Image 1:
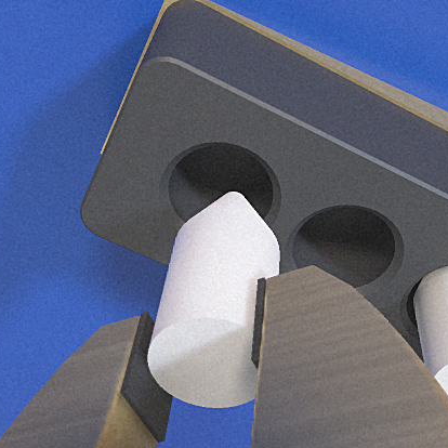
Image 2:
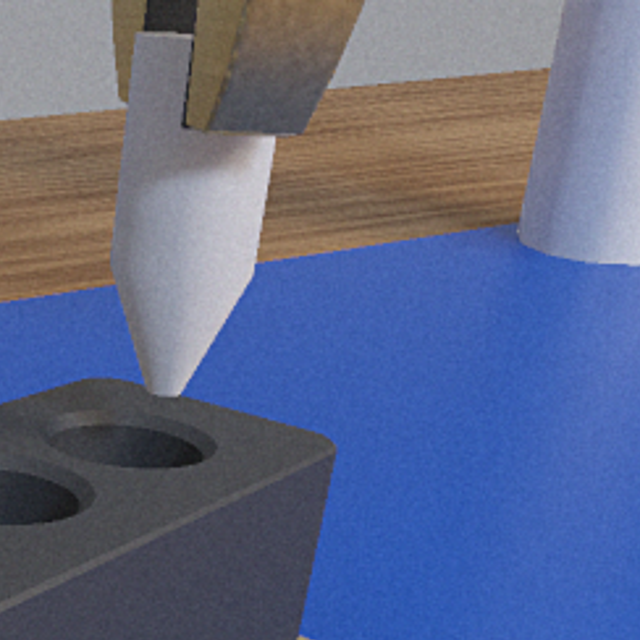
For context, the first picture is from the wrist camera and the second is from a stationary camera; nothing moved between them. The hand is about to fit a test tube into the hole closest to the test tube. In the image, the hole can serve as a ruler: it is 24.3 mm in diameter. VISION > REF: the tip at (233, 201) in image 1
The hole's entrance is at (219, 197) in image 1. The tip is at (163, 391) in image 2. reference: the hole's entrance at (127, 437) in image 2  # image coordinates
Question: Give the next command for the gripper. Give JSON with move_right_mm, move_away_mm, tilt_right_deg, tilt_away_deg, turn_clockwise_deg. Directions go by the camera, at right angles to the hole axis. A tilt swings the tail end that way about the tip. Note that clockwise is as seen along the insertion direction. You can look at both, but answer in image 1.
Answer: {"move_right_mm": -3.2, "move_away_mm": 5.4, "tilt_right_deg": 0, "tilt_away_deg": 0, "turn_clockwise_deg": 0}

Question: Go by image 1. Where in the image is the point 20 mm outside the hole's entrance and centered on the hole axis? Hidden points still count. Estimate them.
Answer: (210, 249)

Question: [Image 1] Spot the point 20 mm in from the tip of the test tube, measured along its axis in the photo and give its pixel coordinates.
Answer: (225, 258)

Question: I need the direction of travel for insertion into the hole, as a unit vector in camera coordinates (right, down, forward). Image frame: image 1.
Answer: [0.10, -0.64, 0.76]

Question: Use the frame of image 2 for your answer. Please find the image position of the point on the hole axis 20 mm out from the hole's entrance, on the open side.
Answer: (143, 311)

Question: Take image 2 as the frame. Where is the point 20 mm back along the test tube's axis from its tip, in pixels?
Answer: (182, 256)

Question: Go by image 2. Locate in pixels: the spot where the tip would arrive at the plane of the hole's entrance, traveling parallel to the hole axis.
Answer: (155, 449)

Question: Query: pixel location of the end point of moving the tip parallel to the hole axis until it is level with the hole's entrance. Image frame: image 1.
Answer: (237, 179)

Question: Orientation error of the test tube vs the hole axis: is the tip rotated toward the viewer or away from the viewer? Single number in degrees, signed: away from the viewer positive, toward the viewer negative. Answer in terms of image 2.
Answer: 0
